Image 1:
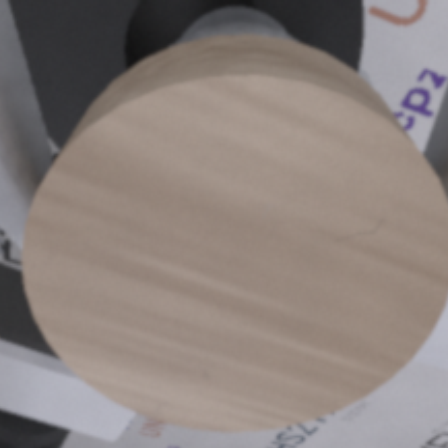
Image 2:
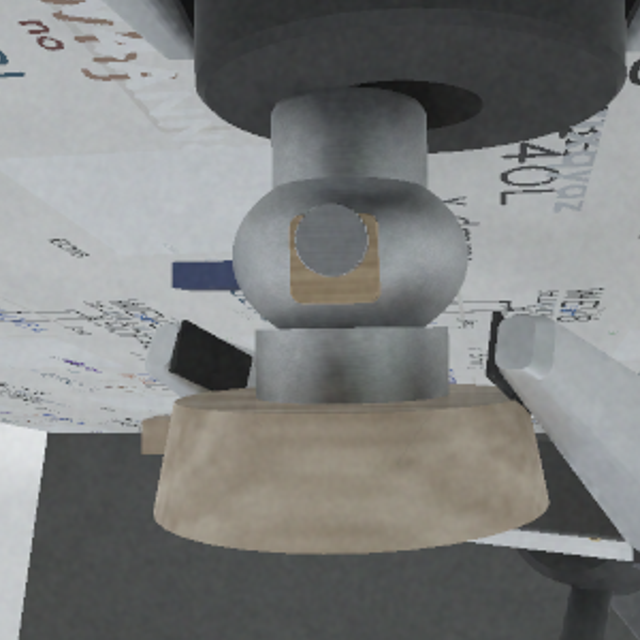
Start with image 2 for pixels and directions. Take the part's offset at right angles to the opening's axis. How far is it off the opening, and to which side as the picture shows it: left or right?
8 mm to the left
